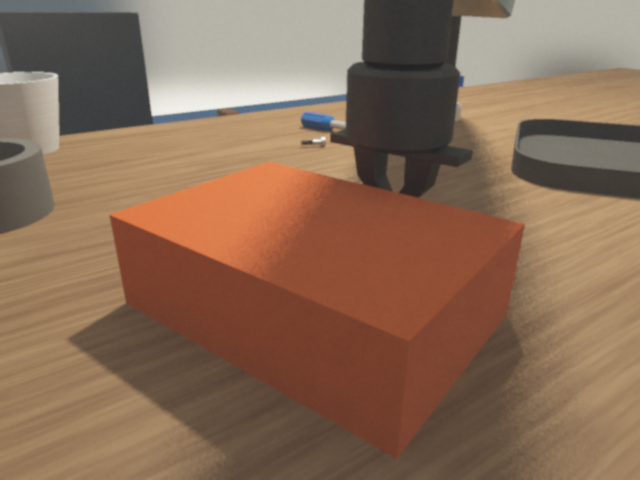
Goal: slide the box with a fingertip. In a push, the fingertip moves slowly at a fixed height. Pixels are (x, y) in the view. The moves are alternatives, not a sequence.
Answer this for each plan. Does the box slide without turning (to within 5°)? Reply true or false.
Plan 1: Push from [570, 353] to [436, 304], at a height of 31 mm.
true
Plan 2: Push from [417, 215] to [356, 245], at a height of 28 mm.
true
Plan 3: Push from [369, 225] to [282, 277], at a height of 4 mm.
false
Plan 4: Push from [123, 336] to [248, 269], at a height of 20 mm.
false
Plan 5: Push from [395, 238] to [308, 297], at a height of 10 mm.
true
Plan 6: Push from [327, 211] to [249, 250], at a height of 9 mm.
false
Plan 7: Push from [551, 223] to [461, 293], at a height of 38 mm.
false
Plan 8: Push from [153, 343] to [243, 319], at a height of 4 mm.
true
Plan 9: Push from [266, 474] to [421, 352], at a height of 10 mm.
false
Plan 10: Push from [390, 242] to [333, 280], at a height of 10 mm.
true
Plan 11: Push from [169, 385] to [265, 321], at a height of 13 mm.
true
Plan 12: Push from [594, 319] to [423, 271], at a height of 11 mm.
false
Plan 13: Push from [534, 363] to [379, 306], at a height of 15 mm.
true
